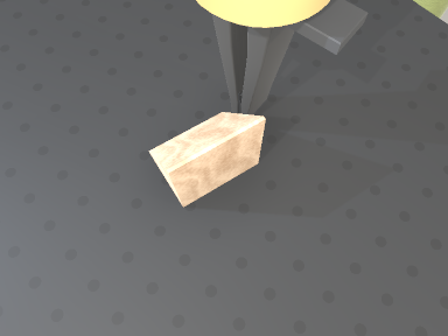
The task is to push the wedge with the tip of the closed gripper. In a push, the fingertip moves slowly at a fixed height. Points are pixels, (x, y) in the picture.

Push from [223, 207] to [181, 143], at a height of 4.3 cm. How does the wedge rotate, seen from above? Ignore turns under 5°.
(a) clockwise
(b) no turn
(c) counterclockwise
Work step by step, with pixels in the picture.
In the picture, it goes mostly up.
The center of mass is at [207, 153]. Projected to the push's height, it's at [203, 128].
The push's line passes left of the center of mass.
Pushing up, left of the center of mass, turns it clockwise.
Answer: a
